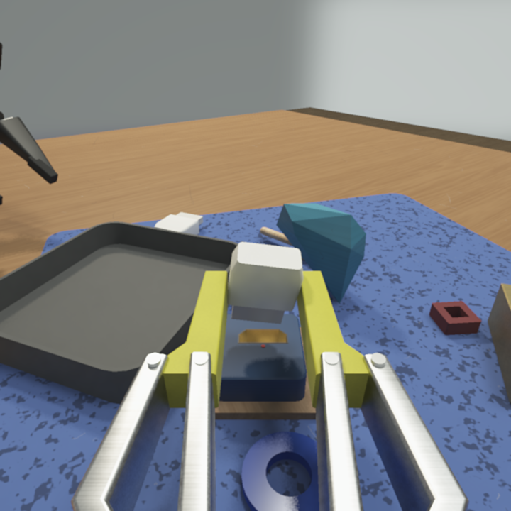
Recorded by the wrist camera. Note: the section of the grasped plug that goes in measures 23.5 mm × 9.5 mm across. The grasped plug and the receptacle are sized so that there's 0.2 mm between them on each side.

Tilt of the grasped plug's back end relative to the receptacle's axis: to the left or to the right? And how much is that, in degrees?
right, 8.3°
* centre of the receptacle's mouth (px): [262, 335]
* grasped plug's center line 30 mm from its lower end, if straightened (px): [256, 259]
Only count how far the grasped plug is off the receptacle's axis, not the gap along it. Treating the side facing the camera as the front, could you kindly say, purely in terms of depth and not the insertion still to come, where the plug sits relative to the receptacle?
In front of it
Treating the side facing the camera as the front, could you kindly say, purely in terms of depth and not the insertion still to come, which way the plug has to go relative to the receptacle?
Toward the back
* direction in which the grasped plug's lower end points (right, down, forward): [-0.14, 0.72, 0.68]
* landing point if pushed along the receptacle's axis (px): [256, 340]
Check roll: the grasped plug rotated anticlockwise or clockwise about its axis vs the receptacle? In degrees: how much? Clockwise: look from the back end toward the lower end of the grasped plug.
0.0°
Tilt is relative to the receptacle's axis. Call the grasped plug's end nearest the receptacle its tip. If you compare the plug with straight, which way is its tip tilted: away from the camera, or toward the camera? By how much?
Away from the camera, 14.5 degrees
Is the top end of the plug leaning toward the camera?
Yes
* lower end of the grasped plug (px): [256, 313]
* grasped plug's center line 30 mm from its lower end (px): [266, 270]
